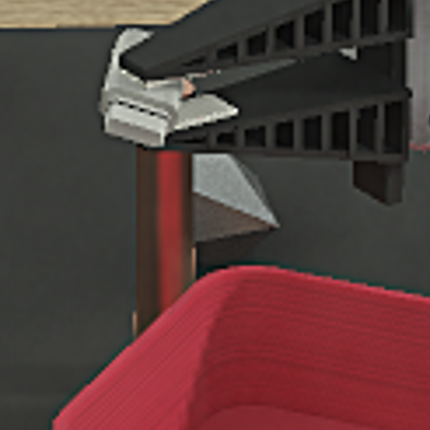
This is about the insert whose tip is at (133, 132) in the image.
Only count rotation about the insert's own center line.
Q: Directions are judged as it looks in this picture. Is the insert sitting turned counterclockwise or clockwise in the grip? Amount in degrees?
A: 19° clockwise
